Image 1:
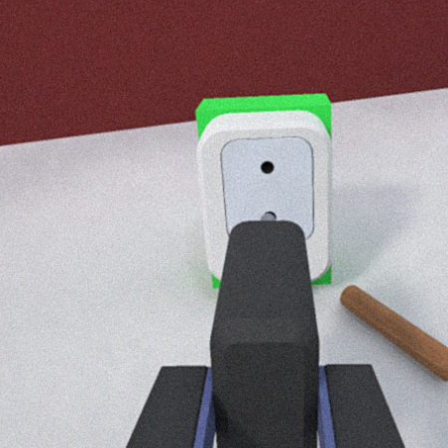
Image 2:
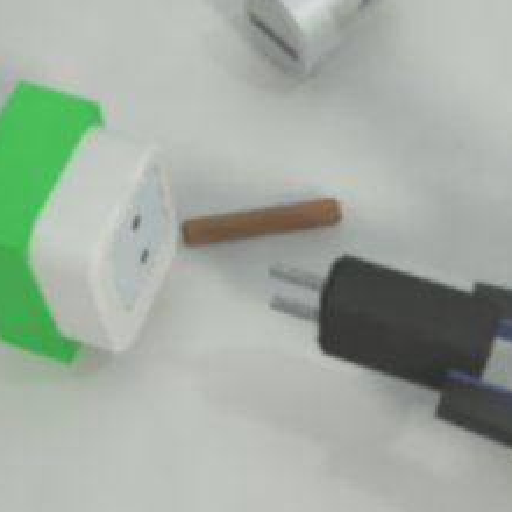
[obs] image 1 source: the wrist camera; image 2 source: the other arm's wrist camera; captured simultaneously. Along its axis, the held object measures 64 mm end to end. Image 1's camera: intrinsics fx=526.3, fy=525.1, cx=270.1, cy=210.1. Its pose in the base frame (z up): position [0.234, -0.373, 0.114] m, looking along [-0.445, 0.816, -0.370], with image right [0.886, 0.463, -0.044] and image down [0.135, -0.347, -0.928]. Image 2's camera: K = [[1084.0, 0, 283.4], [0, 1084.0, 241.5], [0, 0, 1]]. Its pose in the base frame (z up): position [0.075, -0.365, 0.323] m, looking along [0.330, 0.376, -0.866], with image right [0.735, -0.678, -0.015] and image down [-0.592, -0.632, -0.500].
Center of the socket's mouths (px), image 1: [268, 192]
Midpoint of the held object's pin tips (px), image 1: [268, 250]
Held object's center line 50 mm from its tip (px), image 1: [266, 359]
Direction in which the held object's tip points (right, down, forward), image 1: [0.00, -0.37, 0.93]
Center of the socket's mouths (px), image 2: [140, 240]
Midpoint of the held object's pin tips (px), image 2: [271, 285]
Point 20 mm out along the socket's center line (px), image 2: [203, 260]
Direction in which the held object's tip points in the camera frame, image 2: [-0.94, -0.29, 0.18]
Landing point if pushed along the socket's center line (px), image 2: [141, 244]
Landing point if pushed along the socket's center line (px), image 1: [269, 200]

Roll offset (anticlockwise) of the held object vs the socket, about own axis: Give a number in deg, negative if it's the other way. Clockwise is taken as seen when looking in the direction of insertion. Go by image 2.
-1.7

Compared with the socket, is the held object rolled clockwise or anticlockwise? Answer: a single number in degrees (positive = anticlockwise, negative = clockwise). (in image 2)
-1.7

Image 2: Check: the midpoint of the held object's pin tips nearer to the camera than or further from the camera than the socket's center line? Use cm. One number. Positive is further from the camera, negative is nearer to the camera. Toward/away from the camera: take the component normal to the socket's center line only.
0.3

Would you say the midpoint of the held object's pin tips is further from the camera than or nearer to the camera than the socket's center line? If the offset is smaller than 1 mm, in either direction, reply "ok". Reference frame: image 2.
Further

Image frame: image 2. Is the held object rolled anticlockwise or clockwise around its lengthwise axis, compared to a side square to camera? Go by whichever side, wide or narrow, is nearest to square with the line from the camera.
Clockwise

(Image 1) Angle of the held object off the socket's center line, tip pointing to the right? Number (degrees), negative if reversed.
0.0
